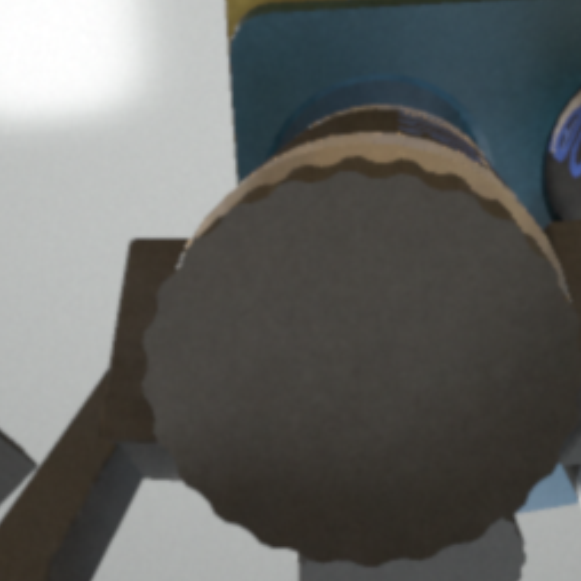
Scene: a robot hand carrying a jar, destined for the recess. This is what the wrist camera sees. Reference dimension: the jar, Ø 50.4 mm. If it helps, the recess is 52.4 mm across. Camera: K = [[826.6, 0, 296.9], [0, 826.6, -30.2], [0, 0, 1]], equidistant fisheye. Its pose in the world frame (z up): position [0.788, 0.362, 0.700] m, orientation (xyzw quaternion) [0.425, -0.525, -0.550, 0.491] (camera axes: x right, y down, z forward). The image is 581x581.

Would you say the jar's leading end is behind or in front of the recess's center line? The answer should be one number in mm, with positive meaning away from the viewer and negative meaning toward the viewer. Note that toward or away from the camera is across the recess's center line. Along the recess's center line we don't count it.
-5
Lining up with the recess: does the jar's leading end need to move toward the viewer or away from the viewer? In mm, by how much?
away, 5 mm
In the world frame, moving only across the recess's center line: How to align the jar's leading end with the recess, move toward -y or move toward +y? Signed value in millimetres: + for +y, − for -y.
-3
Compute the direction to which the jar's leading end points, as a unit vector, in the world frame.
[-0.98, 0.04, 0.18]
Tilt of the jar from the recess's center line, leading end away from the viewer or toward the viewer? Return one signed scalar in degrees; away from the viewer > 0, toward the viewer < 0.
12
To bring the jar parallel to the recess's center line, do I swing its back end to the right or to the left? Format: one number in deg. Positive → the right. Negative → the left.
5
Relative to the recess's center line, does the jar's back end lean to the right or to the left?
left
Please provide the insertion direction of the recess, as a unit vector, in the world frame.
[-0.98, 0.18, 0.00]
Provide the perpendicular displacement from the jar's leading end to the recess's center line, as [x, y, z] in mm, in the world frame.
[-0.6, -3.5, 3.8]
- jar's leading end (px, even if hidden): (380, 229)
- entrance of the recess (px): (379, 187)
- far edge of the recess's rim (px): (408, 278)
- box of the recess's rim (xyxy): [270, 82, 484, 284]
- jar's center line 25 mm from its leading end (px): (377, 261)
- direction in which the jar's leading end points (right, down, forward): [0.12, 0.09, 0.99]
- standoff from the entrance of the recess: 34 mm
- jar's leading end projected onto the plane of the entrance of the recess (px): (364, 173)
